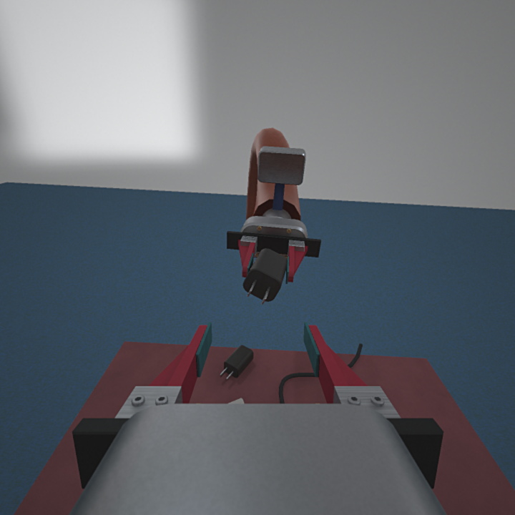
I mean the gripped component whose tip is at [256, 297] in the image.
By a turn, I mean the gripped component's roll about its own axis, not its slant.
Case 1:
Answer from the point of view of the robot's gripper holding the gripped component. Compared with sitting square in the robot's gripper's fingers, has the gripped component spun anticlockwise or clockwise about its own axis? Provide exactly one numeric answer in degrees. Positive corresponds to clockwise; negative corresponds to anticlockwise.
-21
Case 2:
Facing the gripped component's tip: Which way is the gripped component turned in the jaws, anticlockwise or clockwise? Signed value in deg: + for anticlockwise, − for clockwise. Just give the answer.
-21
